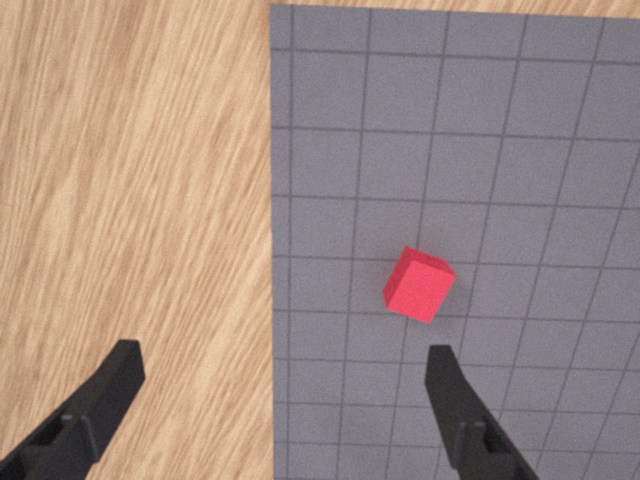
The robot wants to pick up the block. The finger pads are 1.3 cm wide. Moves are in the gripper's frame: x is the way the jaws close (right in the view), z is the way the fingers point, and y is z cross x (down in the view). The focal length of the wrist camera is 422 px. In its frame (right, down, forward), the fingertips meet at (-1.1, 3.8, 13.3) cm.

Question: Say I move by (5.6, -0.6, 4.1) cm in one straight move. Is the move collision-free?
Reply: Yes

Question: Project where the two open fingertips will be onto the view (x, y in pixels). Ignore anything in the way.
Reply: (320, 284) and (543, 288)
